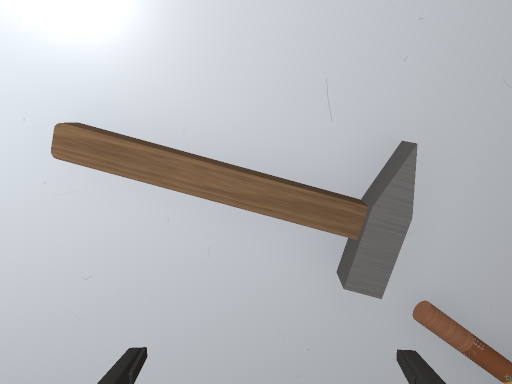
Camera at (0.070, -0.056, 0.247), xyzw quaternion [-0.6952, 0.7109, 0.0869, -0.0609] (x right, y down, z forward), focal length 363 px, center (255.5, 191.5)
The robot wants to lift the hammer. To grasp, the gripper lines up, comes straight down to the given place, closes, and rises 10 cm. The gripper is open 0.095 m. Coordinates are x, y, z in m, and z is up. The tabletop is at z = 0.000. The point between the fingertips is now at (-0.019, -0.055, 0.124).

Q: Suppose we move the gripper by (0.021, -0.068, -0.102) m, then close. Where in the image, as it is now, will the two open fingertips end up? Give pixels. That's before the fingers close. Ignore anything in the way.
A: (301, 221) and (452, 221)

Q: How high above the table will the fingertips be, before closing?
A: 0.022 m

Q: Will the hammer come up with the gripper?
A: Yes
